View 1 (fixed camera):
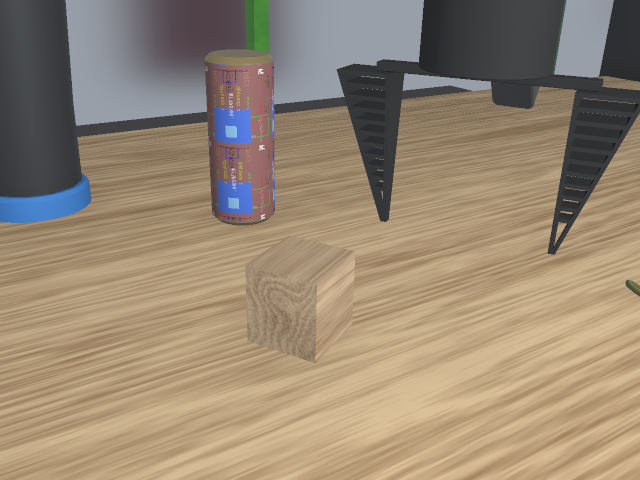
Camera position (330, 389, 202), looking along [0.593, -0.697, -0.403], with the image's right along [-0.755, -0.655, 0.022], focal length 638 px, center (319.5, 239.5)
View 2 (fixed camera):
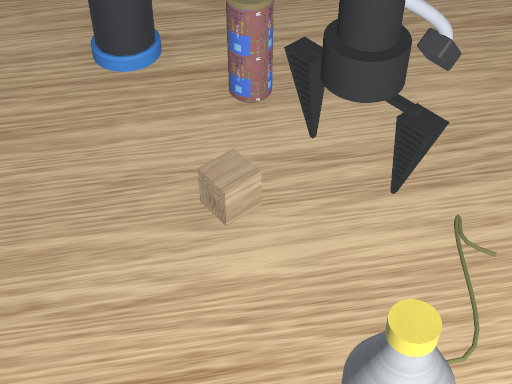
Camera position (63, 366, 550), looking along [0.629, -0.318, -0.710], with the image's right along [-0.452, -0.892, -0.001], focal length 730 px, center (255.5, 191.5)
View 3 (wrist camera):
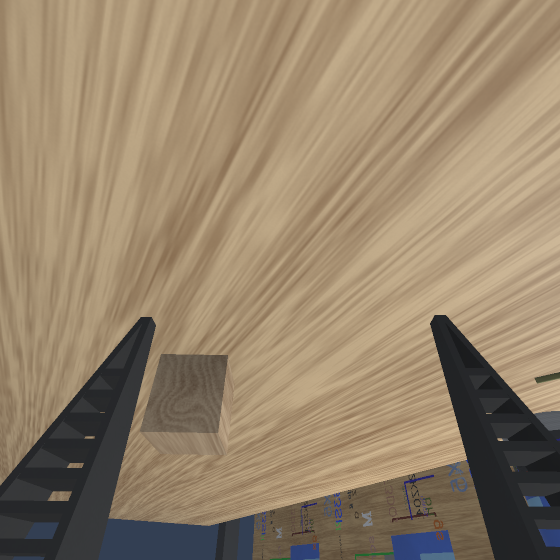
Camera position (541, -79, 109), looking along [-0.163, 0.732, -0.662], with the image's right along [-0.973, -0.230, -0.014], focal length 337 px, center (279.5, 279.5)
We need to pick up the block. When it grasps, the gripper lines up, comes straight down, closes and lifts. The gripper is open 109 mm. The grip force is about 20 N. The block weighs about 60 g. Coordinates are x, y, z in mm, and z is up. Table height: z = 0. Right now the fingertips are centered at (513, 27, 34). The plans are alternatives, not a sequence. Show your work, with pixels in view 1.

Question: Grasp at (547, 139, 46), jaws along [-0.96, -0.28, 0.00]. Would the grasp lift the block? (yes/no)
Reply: Open fingertips: (232, 238) and (405, 275)
Their height above the table: 46 mm
Way in: clear.
The fingers overlap it by 3 mm from their tips.
Width at the pads: 44 mm
Once gripped, the pads press on it about 5° from head-on.
Weight: about 60 g
Center of mass: (301, 296), 11 mm horizontally from the middle of where it's gripped
The pads can hold that.
Answer: yes

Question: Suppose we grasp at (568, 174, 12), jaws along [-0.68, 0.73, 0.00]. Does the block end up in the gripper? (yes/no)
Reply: Open fingertips: (251, 274) and (237, 373)
Their height above the table: 12 mm
Way in: clear.
The fingers overlap it by 37 mm from their tips.
They meet a corner or a slope.
That's too steep for friction to hold.
Answer: no

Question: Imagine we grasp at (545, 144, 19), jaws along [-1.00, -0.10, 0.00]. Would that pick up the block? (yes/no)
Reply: Open fingertips: (241, 275) and (393, 331)
Their height above the table: 19 mm
Way in: clear.
The fingers overlap it by 30 mm from their tips.
Width at the pads: 45 mm
Once gripped, the pads press on it about 5° from head-on.
Weight: about 60 g
Center of mass: (301, 296), 6 mm horizontally from the middle of where it's gripped
The pads can hold that.
Answer: yes

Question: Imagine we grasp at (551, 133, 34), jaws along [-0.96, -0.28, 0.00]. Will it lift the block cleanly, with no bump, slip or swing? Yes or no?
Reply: Open fingertips: (237, 251) and (404, 288)
Their height above the table: 34 mm
Way in: clear.
The fingers overlap it by 15 mm from their tips.
Width at the pads: 44 mm
Once gripped, the pads press on it head-on.
Weight: about 60 g
Center of mass: (301, 296), 19 mm horizontally from the middle of where it's gripped
The pads can hold that.
Answer: Yes

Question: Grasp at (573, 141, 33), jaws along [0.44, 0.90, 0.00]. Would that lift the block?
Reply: Open fingertips: (190, 279) and (361, 251)
Their height above the table: 33 mm
Way in: clear.
The fingers overlap it by 16 mm from their tips.
They meet a corner or a slope.
That's too steep for friction to hold.
Answer: No

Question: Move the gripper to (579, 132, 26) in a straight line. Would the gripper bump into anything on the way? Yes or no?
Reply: Path of the gripper's tip: (463, 235) to (283, 265)
Height above the table: 34 mm to 26 mm
Nothing is in the way.
Answer: No

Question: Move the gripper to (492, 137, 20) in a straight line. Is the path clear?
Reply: Path of the gripper's tip: (463, 235) to (393, 327)
Height above the table: 34 mm to 20 mm
After 84 mm, a finger hits the block at (309, 240).
Answer: No

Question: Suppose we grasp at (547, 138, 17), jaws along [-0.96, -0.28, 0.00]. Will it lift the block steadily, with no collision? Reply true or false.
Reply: Open fingertips: (236, 279) and (403, 319)
Their height above the table: 17 mm
Way in: clear.
The fingers overlap it by 32 mm from their tips.
Width at the pads: 45 mm
Once gripped, the pads press on it head-on.
Weight: about 60 g
Center of mass: (301, 296), 13 mm horizontally from the middle of where it's gripped
The pads can hold that.
Answer: true
